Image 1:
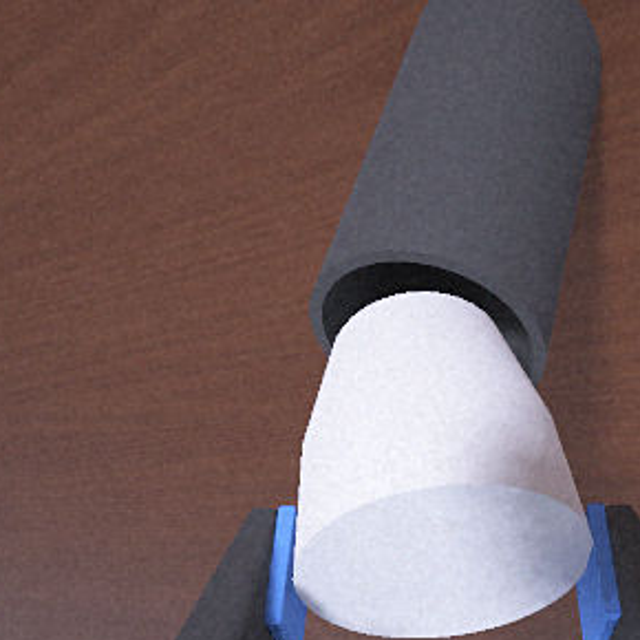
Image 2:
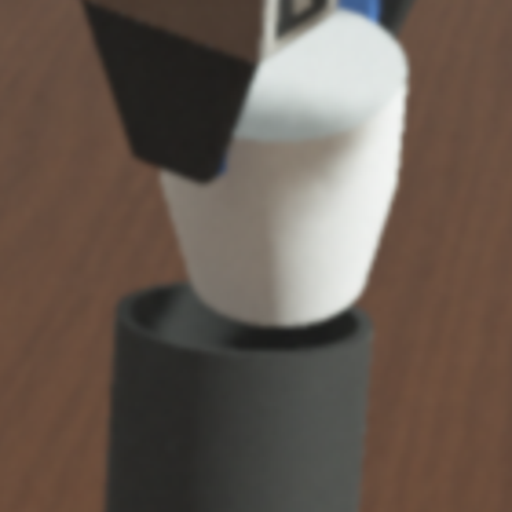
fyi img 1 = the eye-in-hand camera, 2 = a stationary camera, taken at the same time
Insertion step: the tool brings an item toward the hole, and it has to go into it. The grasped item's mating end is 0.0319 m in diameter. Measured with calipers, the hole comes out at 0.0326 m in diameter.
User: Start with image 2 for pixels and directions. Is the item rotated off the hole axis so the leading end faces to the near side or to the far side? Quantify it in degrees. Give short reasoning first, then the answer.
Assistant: If it were straight, the item would be seen about 74° from end-on
It's seen about 53° from end-on
Its back end leans 74 - 53 = 21° to the near side, so its leading end points to the far side
Final answer: far side, 21°
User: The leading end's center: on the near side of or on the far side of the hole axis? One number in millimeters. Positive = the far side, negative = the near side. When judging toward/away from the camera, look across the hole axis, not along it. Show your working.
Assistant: Image 2: leading end at (277, 273), hole at (243, 316)
Image 1: leading end at (418, 363), hole at (426, 345)
Let g be the gap along the axis, d the offset away from image 2's camera, and s the offset to the right in image 2
s ≈ 4.2 mm
In image 2 it looks 6.3 mm out along the axis: 0.96 g + 0.29 d = 6.3
In image 1 it looks -0.3 mm across the axis (right is positive): -0.71 d - 0.7 s = -0.3
Solving: g = 7.7 mm, d = -3.7 mm
Final answer: -3.7
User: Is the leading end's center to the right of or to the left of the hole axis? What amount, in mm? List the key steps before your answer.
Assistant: Leading end at (277, 273), hole at (243, 316)
Gap along the axis ≈ 7.7 mm
Pushed straight in, it lands at (273, 326)
Its miss has a component of 30.0 px right
Scale that way ≈ 7.14 px/mm
Offset = 30.0 / 7.14 = 4.2 mm
Final answer: right, 4.2 mm
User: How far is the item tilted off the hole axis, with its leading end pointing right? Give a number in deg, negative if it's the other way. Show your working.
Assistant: Leading end at (277, 273)
30 mm back along its center line: (278, 93)
If it were straight, that would be at (291, 62)
The difference has a component of 11.1 px left
At about 7.39 px/mm, that's 11.1 / 7.39 = 1.5 mm
Its back end leans asin(1.5 / 30) = 3° that way, so its leading end points right
Final answer: 3
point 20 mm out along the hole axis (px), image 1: (394, 457)
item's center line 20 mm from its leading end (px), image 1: (433, 476)
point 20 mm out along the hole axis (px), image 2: (253, 178)
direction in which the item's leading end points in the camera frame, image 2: [0.02, 0.78, 0.63]
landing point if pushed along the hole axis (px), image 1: (431, 321)
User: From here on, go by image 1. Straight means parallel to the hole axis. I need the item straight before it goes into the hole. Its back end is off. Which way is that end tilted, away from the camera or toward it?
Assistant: Toward the camera.
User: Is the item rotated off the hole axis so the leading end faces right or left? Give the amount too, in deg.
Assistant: left, 16°
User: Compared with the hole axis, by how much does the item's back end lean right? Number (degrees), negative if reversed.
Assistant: 16
